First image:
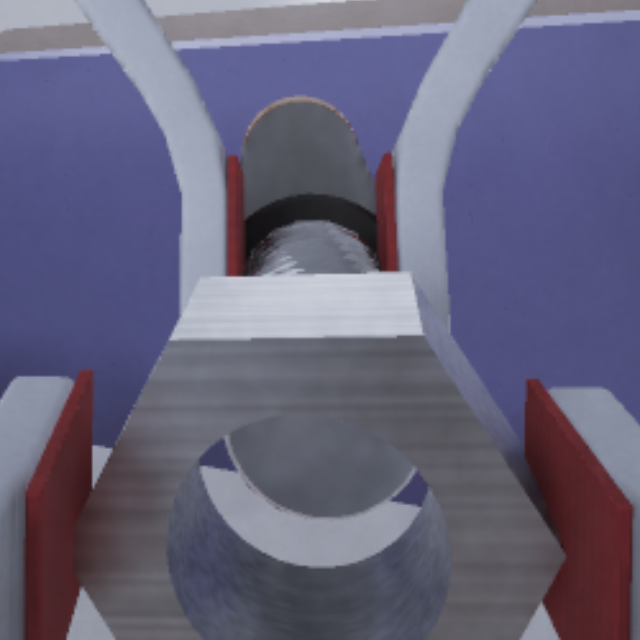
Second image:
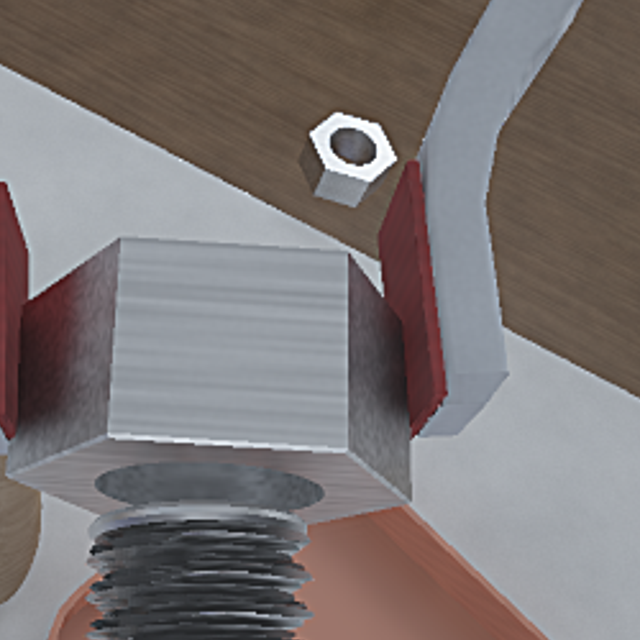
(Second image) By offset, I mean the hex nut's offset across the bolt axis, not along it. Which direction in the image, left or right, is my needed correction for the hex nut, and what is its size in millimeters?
Left, 1.1 mm

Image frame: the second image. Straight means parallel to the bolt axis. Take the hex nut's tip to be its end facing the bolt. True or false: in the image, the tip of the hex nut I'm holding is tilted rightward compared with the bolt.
False

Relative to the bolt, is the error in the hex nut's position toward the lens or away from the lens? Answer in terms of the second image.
Away from the lens
